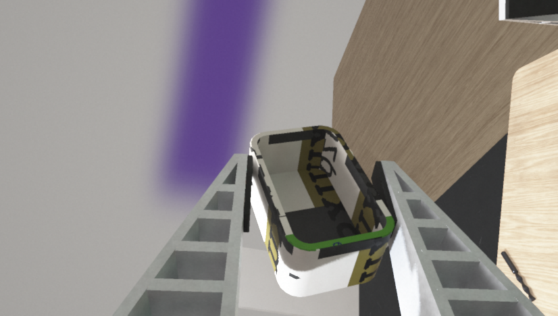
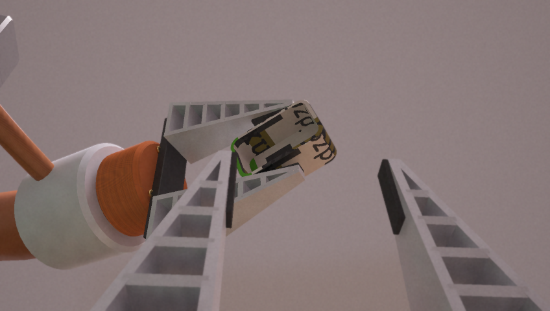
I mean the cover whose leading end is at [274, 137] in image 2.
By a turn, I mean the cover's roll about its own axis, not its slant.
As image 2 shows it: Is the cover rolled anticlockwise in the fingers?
yes
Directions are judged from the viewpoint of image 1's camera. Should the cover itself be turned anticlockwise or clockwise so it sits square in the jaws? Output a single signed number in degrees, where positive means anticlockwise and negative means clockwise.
-16
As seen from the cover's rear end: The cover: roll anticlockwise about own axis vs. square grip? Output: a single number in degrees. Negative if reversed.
-16
